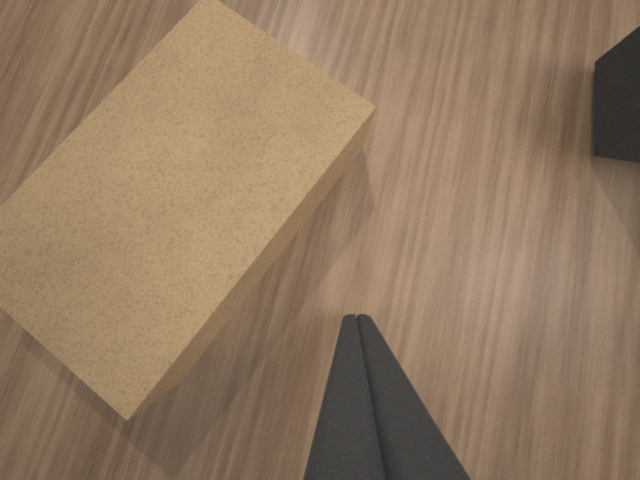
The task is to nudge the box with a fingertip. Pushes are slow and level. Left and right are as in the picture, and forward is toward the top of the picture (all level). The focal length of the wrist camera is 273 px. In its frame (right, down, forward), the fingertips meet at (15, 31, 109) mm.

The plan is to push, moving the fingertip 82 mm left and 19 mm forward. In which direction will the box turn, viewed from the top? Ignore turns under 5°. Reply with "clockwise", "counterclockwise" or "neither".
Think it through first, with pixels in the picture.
The push goes from (356, 317) to (156, 269).
In the picture, it goes mostly left.
The center of mass is at (192, 194).
The push's line passes below the center of mass.
Pushing left, below the center of mass, turns it clockwise.
Answer: clockwise
